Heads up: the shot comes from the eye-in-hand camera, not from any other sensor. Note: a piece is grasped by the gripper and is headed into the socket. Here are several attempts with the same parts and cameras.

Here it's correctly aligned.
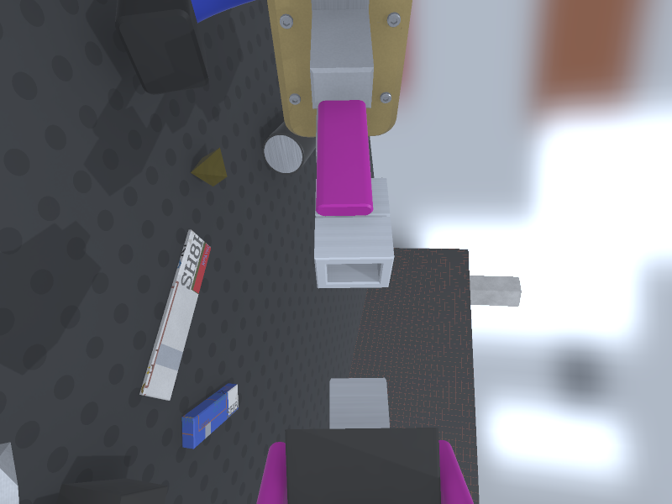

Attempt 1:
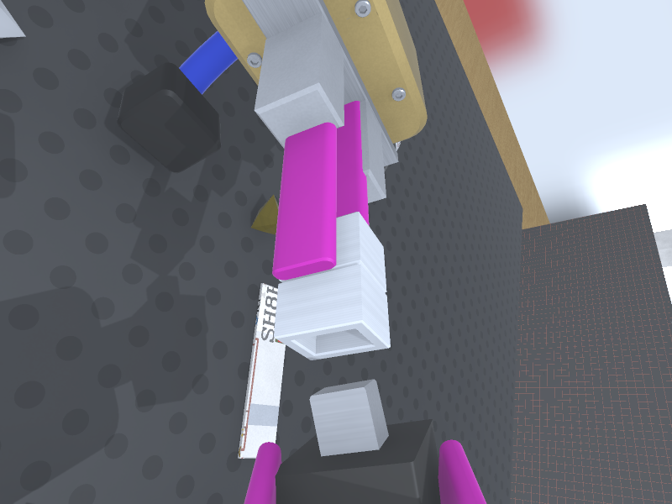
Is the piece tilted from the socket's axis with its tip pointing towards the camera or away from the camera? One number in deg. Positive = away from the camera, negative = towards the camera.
-24
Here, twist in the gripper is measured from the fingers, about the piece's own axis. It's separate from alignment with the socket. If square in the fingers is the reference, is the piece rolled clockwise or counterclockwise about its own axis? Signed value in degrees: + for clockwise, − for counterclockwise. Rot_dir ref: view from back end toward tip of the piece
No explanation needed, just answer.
-20
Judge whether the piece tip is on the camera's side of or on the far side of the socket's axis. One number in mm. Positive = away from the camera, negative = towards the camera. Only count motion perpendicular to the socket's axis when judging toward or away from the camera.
4.7
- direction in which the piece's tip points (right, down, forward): [-0.22, -0.96, 0.16]

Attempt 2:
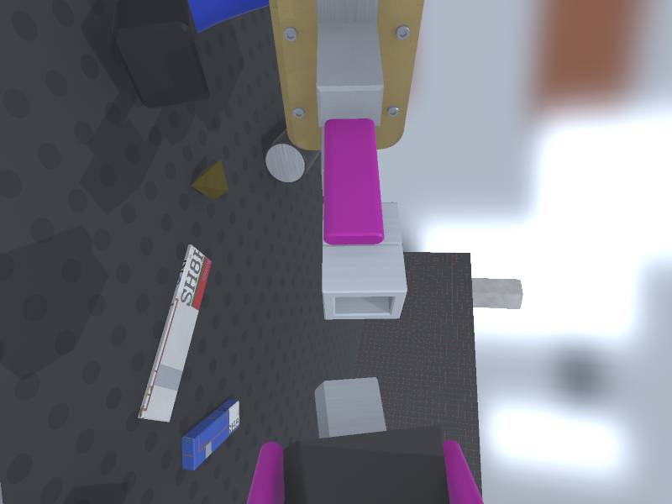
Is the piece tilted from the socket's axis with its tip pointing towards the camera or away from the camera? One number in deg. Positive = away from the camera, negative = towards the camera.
-4
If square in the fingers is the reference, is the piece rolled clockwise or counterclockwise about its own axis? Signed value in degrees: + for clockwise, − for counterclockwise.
17
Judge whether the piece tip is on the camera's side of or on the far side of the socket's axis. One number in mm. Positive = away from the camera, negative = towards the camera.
-0.3
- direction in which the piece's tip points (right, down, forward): [-0.13, -0.87, 0.47]

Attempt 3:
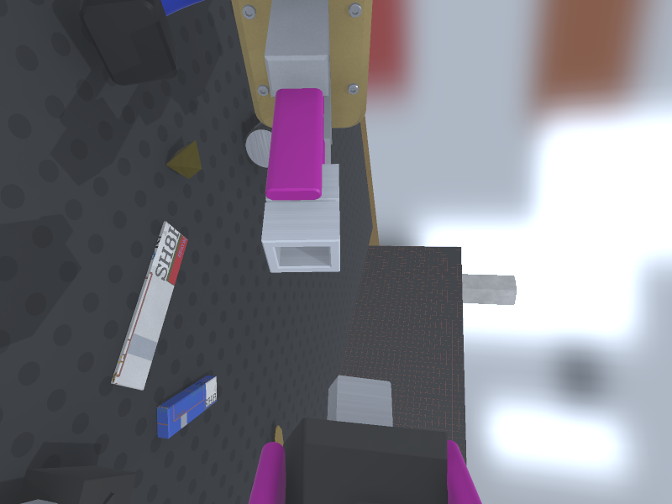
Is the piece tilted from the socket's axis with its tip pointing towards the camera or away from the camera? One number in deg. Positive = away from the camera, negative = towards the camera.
3
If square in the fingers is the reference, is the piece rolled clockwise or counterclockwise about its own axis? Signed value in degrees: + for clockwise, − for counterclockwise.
15
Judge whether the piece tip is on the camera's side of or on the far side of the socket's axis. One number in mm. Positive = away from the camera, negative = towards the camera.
1.7
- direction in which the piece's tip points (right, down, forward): [0.03, -0.81, 0.59]

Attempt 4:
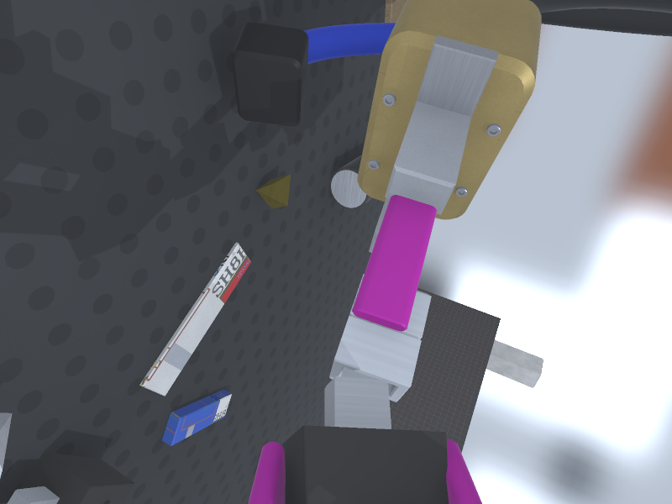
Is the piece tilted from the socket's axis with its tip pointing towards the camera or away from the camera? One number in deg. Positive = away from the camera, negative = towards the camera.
-1
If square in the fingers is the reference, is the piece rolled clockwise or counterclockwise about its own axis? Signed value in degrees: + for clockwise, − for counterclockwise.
17
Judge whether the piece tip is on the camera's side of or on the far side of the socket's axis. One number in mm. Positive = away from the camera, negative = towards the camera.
-15.5
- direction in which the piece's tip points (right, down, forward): [-0.01, -0.84, 0.54]

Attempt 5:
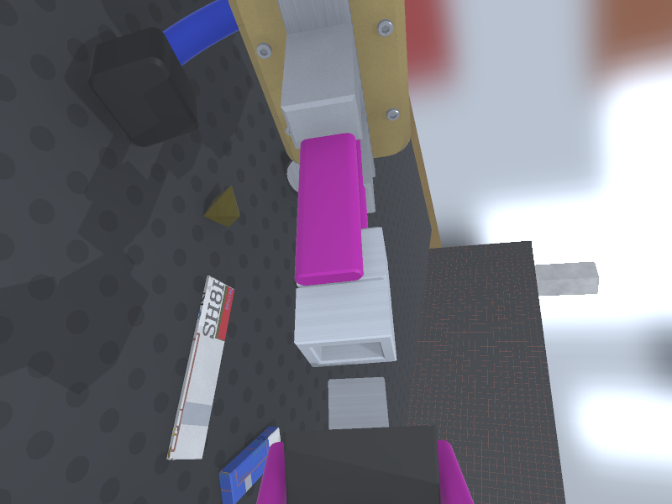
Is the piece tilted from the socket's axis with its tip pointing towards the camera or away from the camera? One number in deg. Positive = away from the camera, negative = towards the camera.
0
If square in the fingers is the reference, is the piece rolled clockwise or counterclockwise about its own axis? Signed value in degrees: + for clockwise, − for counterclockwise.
-2
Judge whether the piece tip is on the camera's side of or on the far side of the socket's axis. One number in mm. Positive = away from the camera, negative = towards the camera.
8.9
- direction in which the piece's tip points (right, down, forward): [-0.03, -0.84, 0.54]

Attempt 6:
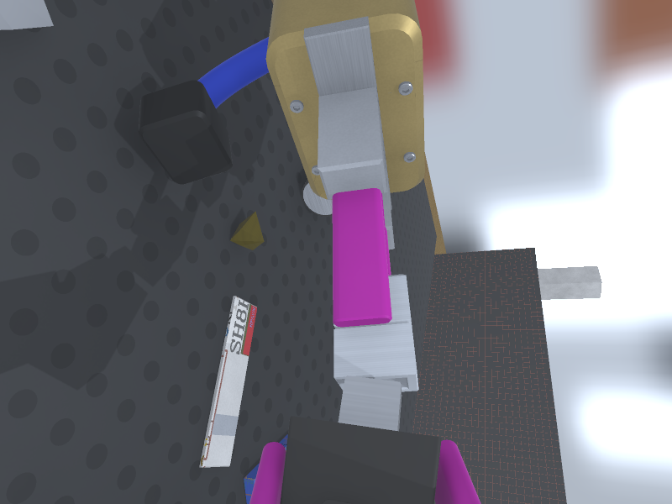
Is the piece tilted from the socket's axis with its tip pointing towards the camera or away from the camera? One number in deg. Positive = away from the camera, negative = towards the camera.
2
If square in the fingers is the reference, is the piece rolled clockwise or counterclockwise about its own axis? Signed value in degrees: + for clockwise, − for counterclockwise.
-8
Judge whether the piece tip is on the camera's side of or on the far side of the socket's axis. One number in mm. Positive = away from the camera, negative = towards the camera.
-12.0
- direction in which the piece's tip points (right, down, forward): [0.16, -0.82, 0.55]
